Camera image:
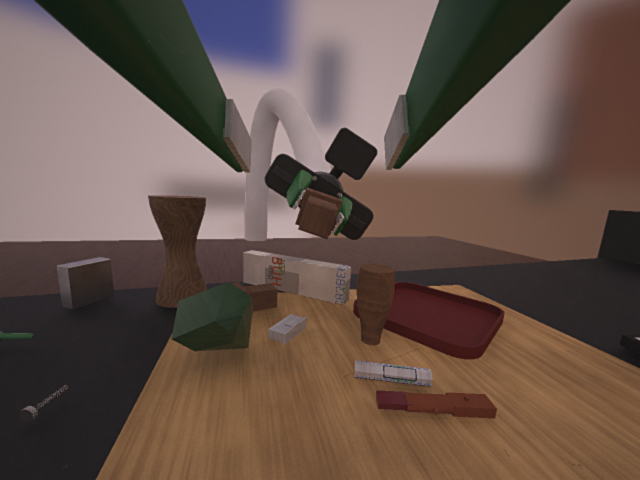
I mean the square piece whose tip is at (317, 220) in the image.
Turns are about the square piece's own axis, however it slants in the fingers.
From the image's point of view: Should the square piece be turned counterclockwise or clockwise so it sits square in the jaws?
Clockwise
